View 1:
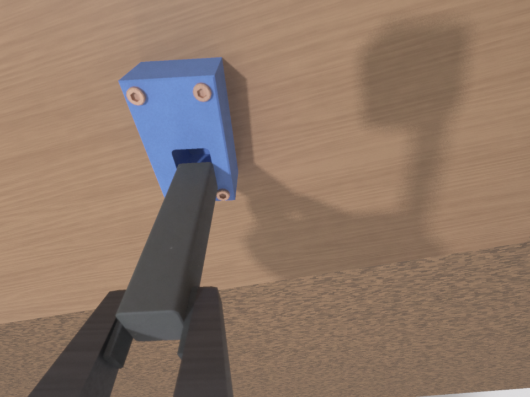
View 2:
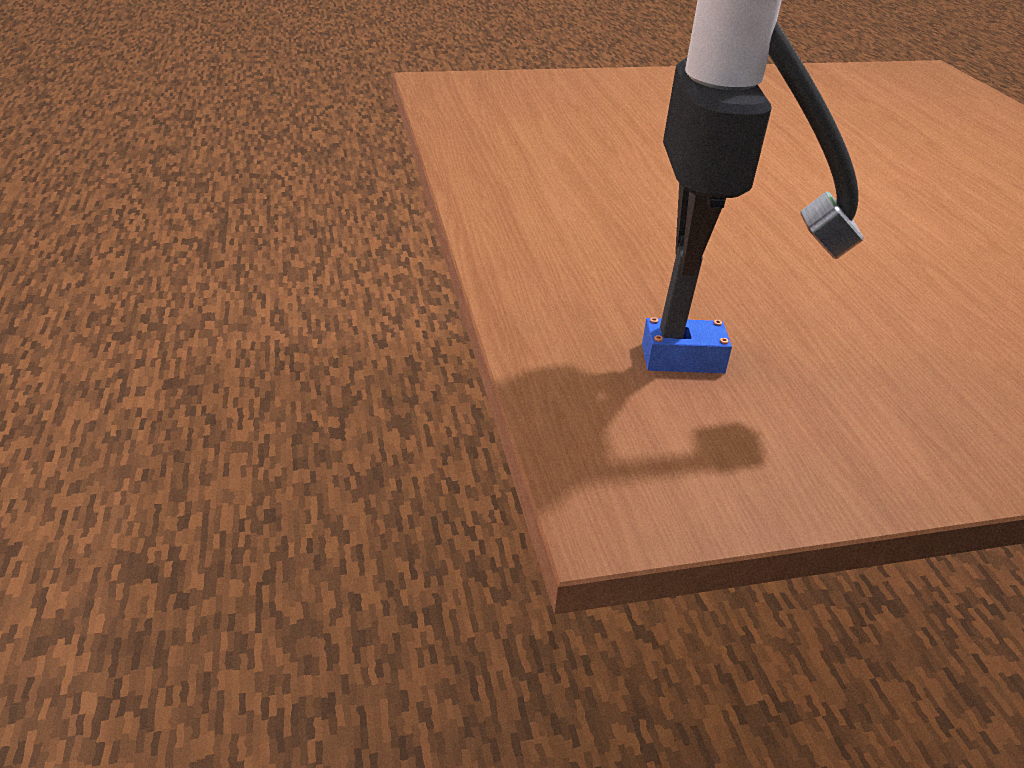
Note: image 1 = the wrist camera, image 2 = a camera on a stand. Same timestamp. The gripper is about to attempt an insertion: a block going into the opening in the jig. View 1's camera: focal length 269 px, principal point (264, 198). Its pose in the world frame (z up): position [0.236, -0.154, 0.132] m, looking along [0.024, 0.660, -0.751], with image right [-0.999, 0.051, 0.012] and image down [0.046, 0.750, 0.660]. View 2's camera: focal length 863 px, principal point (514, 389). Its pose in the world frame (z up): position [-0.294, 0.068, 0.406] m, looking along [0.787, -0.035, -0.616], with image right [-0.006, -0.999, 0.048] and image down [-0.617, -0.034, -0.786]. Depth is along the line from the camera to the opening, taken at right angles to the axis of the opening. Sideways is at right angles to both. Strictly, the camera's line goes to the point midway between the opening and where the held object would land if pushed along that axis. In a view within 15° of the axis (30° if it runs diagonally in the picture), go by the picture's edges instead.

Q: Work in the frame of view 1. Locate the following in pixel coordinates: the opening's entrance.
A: (193, 164)
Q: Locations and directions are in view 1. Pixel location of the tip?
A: (198, 177)
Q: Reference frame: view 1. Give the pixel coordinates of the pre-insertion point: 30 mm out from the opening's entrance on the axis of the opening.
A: (179, 209)
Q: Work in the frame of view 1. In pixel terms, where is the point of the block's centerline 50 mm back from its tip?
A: (174, 261)
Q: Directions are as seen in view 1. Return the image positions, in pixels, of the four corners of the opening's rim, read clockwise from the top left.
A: (170, 149), (208, 147), (215, 178), (180, 180)
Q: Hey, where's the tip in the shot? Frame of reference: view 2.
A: (671, 332)
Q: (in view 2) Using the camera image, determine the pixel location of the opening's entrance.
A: (679, 332)
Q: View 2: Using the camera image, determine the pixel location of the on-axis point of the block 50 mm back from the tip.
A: (684, 278)
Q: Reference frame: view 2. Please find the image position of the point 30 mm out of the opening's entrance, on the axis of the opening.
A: (685, 300)
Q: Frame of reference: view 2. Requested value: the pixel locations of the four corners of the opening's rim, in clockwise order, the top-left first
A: (666, 326), (688, 326), (692, 339), (670, 338)
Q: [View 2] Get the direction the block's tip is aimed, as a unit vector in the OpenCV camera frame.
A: [-0.08, 0.78, 0.63]
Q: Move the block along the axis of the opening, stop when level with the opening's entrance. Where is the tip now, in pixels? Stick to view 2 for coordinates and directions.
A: (671, 332)
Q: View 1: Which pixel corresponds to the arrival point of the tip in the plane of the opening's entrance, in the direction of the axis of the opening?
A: (198, 176)
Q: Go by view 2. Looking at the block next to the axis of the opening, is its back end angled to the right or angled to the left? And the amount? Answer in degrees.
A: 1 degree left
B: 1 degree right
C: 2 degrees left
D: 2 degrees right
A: D
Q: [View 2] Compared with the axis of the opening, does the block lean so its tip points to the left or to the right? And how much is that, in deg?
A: Left, 2 degrees
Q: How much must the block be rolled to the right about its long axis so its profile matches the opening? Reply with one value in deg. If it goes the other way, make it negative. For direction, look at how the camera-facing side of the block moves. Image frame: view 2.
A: 0
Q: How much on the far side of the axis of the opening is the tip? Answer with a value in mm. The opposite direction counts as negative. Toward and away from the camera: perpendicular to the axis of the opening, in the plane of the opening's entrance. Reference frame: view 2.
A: -3
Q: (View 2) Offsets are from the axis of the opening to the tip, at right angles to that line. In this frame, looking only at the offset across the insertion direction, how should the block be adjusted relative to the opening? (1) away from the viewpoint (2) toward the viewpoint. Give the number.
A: 1
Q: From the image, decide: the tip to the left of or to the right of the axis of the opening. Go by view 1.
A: Right
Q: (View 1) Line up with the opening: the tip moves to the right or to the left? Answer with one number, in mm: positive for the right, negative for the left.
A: -4
